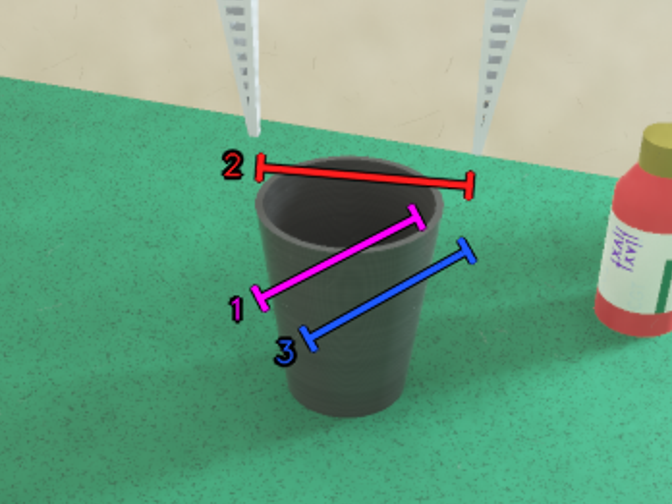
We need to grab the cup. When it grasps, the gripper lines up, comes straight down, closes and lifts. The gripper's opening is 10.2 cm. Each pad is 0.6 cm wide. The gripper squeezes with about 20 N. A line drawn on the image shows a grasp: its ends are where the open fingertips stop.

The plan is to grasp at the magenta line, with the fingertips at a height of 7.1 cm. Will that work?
Yes
